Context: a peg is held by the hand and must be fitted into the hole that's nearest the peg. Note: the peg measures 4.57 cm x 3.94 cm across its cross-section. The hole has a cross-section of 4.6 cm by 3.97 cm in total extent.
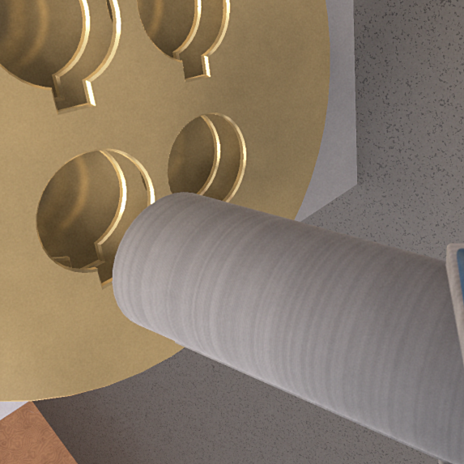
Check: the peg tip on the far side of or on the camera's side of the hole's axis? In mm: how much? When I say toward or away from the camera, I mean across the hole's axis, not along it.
Camera's side, 3 mm
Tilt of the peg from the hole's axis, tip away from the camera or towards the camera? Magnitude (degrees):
0°
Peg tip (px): [174, 259]
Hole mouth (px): [101, 211]
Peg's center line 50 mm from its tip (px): [318, 310]
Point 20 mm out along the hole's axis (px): [143, 224]
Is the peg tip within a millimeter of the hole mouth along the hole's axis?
No
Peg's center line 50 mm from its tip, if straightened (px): [318, 310]
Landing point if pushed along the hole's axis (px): [85, 227]
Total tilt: 0°
